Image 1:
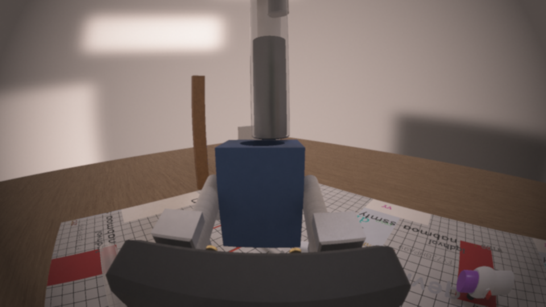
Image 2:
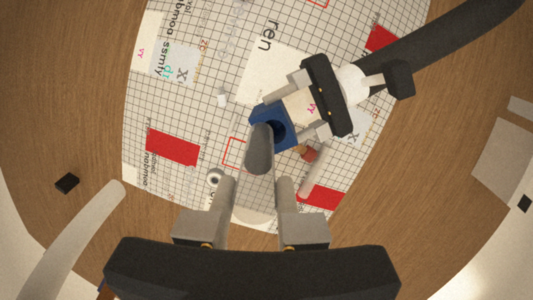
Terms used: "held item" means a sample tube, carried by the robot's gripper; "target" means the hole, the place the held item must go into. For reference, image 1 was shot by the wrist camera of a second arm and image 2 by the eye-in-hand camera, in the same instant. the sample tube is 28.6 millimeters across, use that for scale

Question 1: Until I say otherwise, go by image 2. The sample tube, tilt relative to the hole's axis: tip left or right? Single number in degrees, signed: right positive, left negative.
-2

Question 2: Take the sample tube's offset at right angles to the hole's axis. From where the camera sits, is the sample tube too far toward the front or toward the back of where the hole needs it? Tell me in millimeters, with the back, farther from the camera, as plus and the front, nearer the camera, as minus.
+2.5 mm

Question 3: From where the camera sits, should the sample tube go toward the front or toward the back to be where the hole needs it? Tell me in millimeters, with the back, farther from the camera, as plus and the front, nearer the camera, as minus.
-2.5 mm

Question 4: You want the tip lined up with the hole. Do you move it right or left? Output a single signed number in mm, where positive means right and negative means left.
13.9

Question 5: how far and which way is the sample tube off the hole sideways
13.9 mm left

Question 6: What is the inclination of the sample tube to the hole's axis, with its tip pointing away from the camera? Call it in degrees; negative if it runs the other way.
1
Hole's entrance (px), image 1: (262, 142)
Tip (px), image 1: (270, 137)
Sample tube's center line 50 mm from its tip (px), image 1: (269, 70)
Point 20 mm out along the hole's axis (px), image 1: (262, 113)
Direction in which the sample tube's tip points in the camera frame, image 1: [0.01, 0.98, 0.21]
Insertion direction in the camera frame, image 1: [0.00, 0.99, 0.17]
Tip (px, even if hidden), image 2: (261, 133)
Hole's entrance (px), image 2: (273, 132)
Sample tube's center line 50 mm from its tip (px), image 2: (259, 151)
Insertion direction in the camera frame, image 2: [0.05, -0.42, 0.91]
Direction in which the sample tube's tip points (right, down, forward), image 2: [0.01, -0.41, 0.91]
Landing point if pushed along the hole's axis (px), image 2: (261, 132)
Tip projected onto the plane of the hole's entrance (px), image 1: (270, 140)
